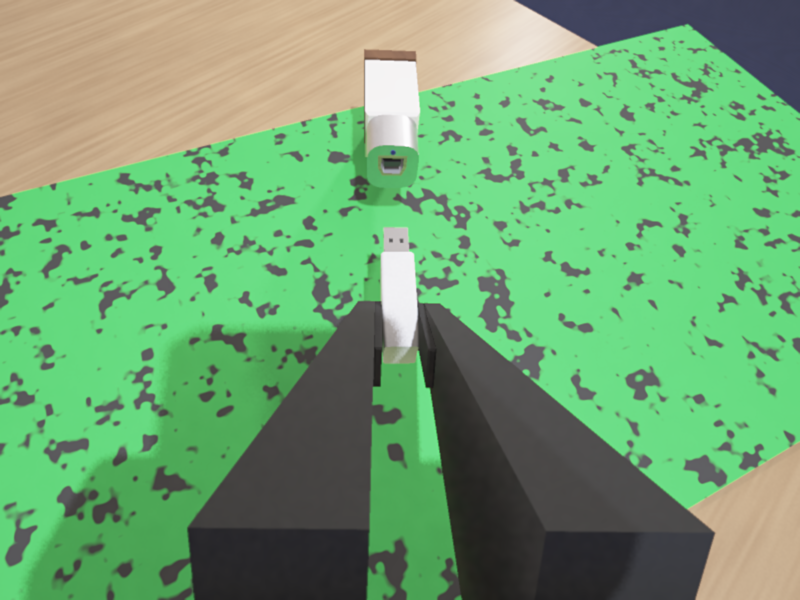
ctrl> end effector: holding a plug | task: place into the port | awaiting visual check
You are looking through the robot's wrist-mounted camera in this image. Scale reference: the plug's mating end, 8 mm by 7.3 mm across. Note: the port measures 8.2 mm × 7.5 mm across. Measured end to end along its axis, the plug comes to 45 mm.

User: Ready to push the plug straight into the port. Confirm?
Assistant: Yes. It's lined up and straight, so slide it straight in.

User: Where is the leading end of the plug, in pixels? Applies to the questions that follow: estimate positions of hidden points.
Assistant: (395, 233)

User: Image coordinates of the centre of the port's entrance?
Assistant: (392, 165)

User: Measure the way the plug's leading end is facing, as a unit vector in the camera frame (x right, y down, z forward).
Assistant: [-0.04, -0.86, 0.51]

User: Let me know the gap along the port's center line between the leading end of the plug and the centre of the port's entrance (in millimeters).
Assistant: 32 mm

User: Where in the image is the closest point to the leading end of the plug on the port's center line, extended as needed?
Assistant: (394, 233)

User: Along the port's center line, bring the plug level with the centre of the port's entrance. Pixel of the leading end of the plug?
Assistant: (392, 165)
